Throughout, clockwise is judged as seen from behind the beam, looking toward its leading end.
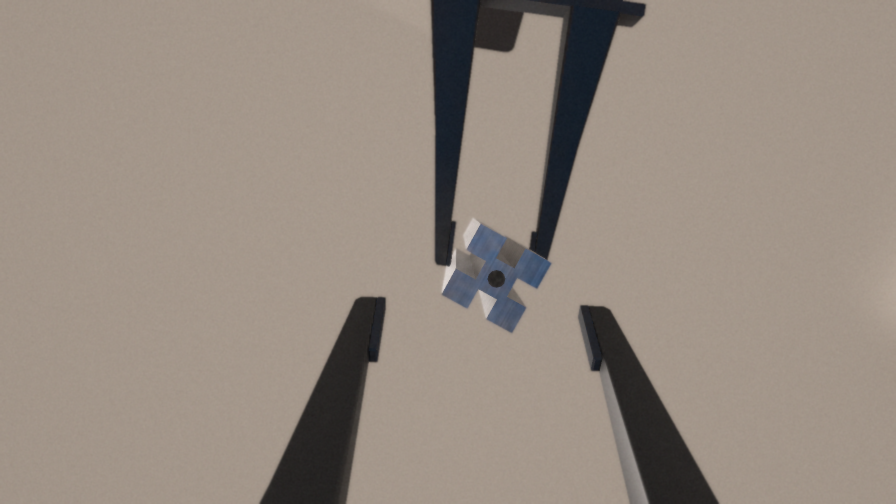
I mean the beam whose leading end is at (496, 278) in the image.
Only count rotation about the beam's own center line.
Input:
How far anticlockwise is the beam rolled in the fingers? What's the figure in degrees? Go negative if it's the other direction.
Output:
+21.4
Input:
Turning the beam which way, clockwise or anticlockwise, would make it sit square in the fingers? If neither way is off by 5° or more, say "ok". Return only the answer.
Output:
clockwise
